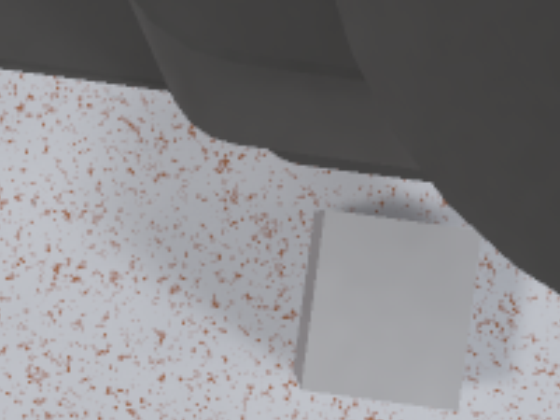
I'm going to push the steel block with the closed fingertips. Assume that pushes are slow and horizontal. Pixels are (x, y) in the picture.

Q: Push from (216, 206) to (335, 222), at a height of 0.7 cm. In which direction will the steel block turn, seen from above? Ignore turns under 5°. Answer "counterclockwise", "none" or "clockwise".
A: clockwise
